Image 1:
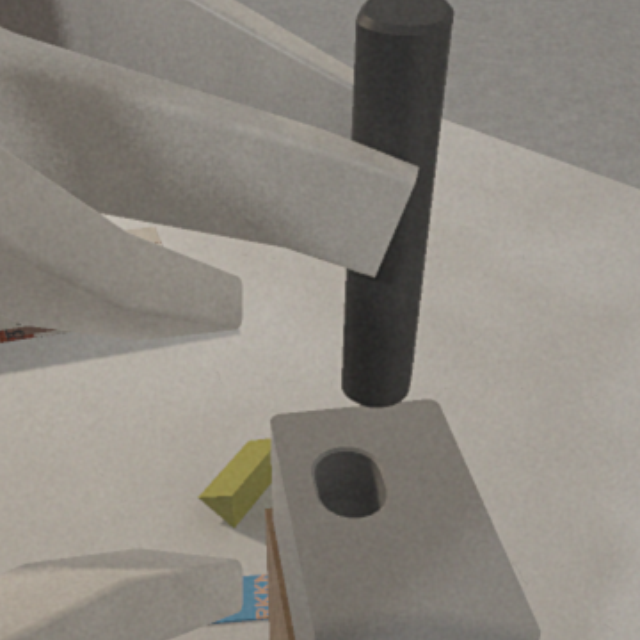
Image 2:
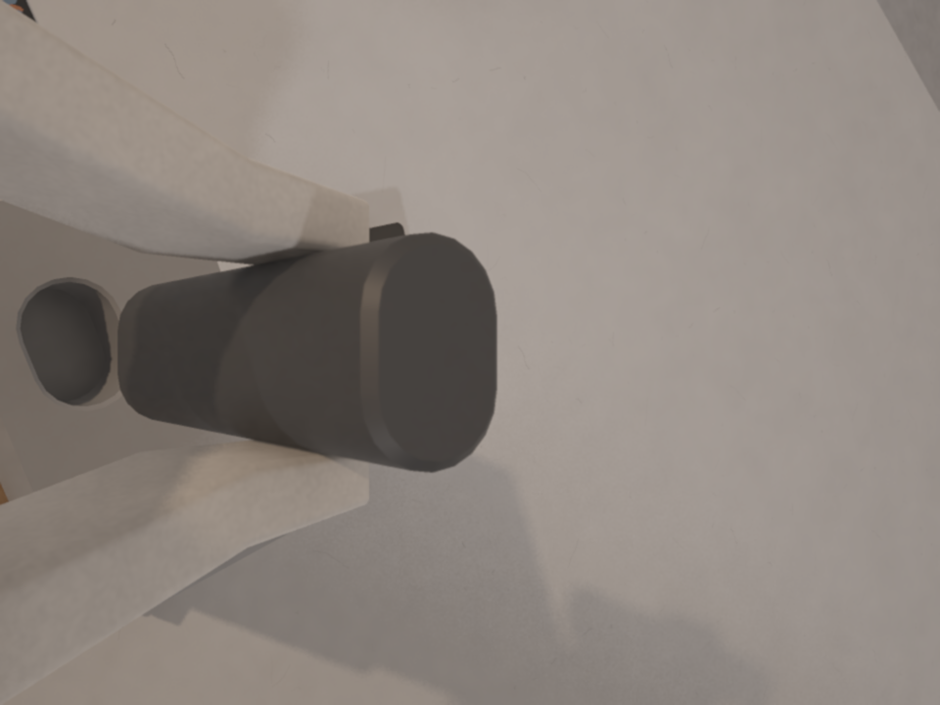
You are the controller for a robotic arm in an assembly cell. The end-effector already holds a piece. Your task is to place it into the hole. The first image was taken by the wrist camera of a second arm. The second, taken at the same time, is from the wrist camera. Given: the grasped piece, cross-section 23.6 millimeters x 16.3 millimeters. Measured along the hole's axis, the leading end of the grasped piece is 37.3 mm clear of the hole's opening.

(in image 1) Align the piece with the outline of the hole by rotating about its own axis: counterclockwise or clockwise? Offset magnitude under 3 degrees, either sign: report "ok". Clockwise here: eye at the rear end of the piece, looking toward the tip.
Counterclockwise
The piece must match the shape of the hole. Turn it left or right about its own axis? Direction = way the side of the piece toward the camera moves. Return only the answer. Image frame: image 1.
Right
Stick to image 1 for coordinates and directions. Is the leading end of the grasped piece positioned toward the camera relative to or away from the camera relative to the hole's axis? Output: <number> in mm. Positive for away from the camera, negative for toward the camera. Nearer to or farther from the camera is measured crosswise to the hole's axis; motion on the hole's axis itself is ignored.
-2
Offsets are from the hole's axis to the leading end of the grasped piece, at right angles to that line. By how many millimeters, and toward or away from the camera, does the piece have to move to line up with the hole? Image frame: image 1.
2 mm away from the camera.
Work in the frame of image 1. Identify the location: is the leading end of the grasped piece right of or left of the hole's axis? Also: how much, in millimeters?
Right, 5 mm
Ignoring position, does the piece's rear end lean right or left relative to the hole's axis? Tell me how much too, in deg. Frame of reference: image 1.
0 degrees
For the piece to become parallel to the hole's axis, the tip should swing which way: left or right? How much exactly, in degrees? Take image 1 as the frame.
0 degrees
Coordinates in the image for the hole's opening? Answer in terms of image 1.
(350, 481)
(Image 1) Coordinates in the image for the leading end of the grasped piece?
(377, 380)
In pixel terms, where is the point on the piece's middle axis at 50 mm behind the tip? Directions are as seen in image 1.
(392, 182)
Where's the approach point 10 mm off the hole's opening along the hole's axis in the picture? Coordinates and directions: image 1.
(352, 454)
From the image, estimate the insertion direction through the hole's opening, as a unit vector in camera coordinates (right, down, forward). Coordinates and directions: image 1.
[-0.04, 0.73, 0.68]
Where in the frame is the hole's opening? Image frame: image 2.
(79, 344)
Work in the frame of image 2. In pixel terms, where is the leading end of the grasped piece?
(165, 352)
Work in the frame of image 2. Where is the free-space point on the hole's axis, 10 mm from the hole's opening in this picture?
(92, 343)
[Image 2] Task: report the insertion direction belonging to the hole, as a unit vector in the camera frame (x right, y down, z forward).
[-0.61, 0.00, 0.79]
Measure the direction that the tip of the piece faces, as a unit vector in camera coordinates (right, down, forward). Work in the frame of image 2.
[-0.61, 0.00, 0.79]
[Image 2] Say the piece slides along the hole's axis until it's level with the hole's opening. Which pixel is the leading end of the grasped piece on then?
(104, 353)
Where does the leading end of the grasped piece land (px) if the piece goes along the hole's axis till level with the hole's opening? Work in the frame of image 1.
(367, 488)
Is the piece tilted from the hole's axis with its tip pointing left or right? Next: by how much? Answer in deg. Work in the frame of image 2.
0 degrees
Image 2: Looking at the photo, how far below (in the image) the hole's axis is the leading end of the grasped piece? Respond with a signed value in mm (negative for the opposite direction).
+2
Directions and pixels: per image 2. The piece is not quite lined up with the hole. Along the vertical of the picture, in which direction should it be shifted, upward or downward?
Upward
